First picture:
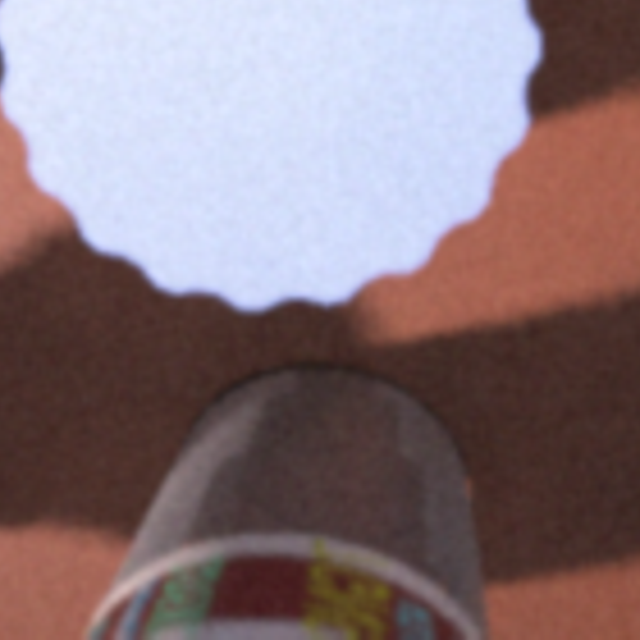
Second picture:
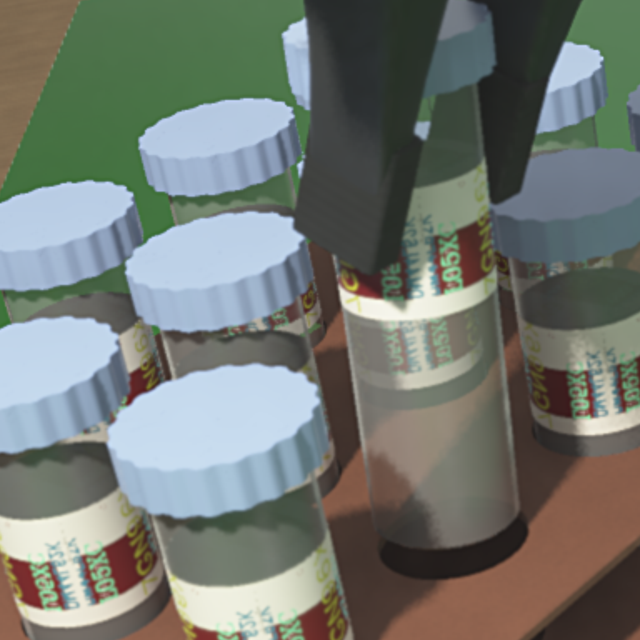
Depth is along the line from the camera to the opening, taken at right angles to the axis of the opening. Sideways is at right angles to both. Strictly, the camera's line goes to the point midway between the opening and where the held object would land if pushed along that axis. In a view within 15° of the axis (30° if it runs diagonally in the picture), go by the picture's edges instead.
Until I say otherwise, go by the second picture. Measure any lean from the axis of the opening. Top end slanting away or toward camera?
away
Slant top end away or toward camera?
toward
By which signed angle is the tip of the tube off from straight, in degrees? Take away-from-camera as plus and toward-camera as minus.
-3.2°
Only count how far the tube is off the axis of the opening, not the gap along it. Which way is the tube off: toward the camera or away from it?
Away from the camera, 1 mm.
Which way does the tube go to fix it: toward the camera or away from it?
Toward the camera, 1 mm.
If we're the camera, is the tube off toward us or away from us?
away from us
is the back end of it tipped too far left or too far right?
right
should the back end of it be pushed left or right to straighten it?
left
